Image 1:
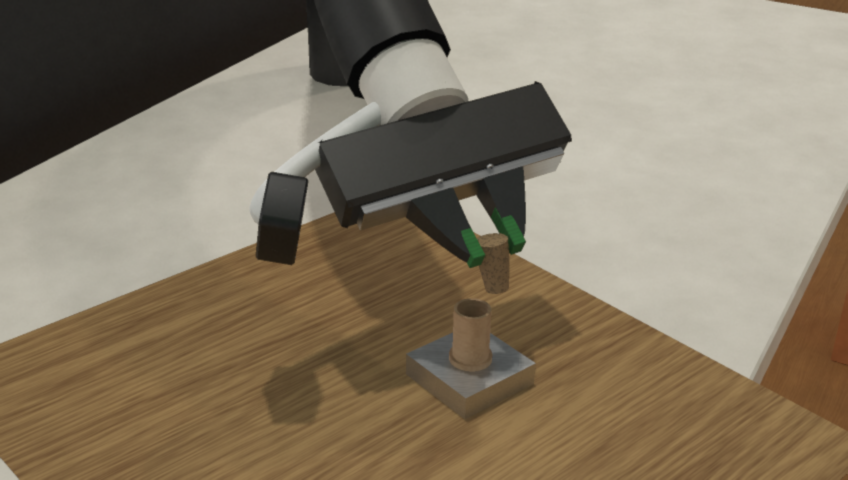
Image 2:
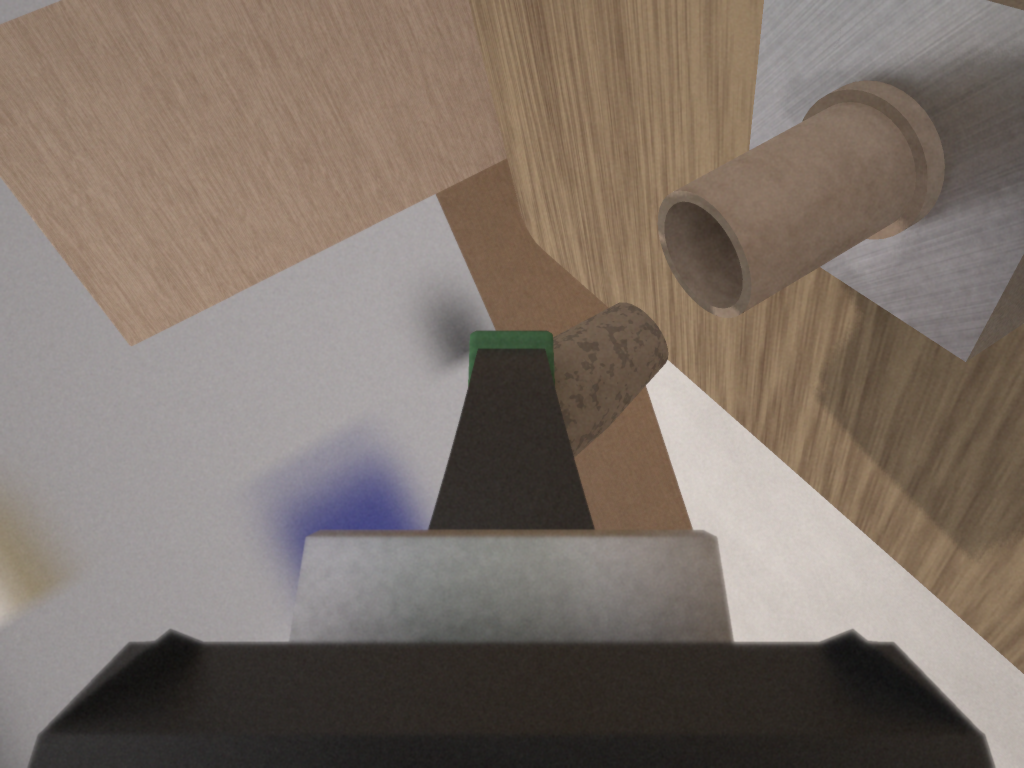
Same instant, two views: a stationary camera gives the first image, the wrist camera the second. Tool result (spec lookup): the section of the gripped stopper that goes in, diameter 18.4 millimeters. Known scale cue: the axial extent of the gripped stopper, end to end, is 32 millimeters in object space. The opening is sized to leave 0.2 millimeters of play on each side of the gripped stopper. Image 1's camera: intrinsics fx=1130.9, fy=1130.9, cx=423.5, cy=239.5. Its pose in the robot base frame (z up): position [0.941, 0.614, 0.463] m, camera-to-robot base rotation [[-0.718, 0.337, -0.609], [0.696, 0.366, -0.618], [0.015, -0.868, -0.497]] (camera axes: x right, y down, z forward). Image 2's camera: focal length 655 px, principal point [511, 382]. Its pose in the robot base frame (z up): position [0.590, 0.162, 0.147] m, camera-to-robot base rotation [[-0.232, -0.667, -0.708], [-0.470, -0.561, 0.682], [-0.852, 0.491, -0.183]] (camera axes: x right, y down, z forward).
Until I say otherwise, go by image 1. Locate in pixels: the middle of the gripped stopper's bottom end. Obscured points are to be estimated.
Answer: [497, 288]
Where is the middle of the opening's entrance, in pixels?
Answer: [472, 308]
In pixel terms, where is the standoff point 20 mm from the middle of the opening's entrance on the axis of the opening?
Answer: [473, 280]
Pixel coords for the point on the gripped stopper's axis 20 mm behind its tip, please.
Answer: [493, 258]
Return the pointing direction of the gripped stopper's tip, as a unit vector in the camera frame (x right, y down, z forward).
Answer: [0.14, 0.91, 0.39]
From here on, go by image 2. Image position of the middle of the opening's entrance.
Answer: [701, 256]
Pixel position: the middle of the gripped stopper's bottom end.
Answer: [638, 335]
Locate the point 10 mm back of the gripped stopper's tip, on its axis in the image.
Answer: [598, 366]
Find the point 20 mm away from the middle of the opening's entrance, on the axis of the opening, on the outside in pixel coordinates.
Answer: [599, 314]
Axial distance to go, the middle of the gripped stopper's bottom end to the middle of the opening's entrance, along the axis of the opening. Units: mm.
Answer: 10.1 mm
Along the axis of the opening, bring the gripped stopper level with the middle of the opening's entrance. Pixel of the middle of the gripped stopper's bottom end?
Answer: [683, 309]
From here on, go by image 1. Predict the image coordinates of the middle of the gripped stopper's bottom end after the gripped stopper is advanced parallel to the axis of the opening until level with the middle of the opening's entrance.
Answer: [496, 302]
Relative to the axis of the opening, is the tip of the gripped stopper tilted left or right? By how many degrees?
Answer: right, 9 degrees
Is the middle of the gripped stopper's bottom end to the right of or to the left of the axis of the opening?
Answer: right
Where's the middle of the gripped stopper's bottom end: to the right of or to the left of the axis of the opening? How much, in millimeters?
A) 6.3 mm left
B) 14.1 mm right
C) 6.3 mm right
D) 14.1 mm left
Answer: B
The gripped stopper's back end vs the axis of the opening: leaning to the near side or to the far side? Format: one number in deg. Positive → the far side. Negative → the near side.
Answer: +6
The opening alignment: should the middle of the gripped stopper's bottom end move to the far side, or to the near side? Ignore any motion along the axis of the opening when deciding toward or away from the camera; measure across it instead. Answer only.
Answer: near side
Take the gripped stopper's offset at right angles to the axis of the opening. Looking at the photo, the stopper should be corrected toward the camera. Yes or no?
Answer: Yes
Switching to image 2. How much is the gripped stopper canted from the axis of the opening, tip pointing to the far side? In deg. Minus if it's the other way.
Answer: +9
